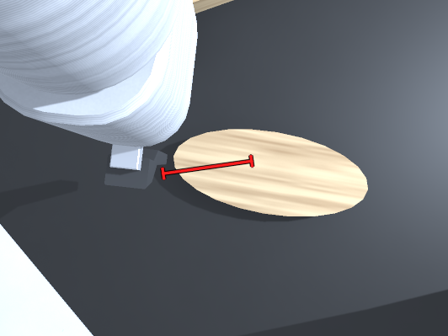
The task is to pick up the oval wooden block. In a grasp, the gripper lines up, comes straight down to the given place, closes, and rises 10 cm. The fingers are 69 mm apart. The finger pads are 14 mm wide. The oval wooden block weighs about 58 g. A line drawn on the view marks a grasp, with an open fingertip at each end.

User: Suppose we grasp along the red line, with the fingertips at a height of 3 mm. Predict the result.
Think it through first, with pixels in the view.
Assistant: Open fingertips: [163, 173] and [251, 161]
Way in: a finger hits the oval wooden block at [259, 149].
Answer: A finger hits the oval wooden block on the way in.
